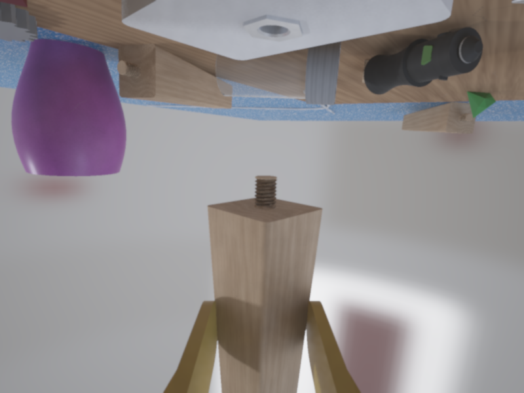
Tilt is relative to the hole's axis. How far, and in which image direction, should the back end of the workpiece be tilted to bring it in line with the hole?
2° to the left

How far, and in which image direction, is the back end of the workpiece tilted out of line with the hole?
2° to the right

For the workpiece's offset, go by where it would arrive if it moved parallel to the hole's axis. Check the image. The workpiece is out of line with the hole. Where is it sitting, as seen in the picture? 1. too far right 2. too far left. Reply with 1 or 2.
1

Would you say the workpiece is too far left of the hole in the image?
No

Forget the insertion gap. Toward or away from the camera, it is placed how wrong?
Too far away from the camera

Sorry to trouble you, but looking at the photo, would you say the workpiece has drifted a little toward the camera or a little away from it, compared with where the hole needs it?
away
